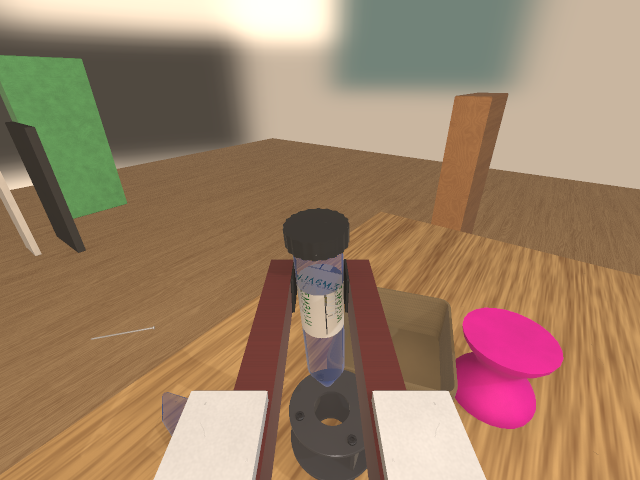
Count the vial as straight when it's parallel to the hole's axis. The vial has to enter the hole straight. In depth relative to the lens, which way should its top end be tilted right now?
Away from the lens

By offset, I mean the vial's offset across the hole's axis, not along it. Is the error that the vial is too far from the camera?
Yes

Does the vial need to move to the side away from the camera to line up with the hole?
No

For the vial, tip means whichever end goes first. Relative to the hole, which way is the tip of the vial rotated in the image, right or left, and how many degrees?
Right, 3 degrees

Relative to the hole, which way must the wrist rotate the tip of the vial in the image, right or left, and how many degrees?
Left, 3 degrees

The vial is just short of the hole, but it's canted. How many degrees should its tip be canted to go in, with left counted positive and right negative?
+3°

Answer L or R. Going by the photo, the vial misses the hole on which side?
L

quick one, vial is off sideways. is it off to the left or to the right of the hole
to the left

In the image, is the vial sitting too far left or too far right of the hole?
Left
